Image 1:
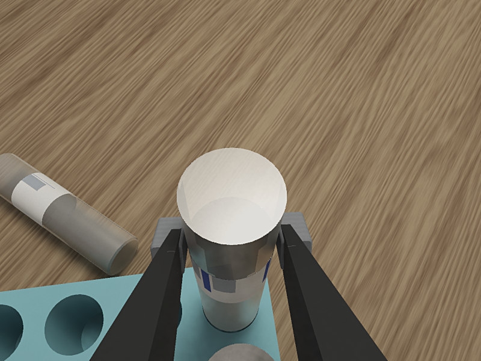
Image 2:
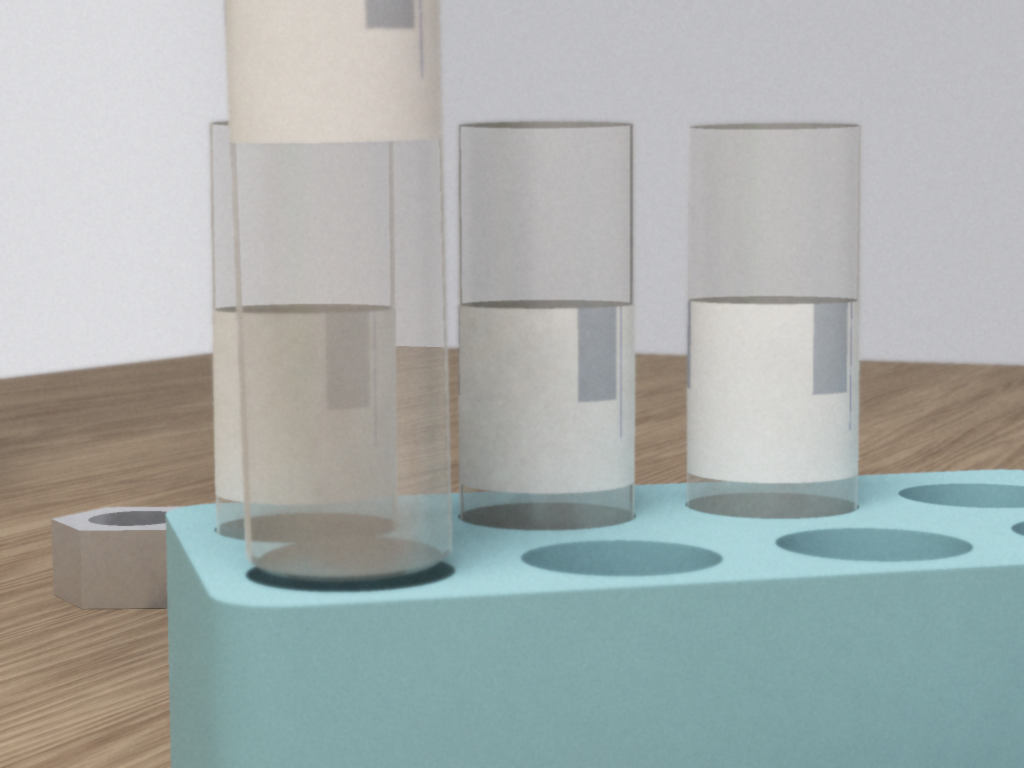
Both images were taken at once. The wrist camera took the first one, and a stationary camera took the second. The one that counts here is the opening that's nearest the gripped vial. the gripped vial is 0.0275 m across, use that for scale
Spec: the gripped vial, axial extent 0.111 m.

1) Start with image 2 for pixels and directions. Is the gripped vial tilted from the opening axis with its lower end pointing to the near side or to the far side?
Far side

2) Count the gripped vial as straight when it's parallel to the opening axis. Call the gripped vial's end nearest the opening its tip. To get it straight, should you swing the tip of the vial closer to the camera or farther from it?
closer

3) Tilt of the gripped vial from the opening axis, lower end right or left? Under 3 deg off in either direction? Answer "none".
none
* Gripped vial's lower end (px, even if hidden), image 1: (230, 302)
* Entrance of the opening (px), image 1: (230, 302)
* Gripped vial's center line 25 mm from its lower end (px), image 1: (231, 288)
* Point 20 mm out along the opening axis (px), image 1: (229, 294)
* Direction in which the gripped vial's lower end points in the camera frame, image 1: [-0.02, 0.51, 0.86]
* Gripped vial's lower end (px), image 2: (349, 558)
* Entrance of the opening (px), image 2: (351, 571)
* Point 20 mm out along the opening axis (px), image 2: (349, 423)
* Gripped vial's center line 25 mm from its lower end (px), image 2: (344, 373)
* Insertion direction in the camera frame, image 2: [0.00, 1.00, 0.09]
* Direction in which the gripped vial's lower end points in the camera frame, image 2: [0.02, 0.99, 0.15]
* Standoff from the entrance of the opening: 2 mm
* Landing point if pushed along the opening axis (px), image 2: (350, 571)
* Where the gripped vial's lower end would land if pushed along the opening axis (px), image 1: (231, 302)
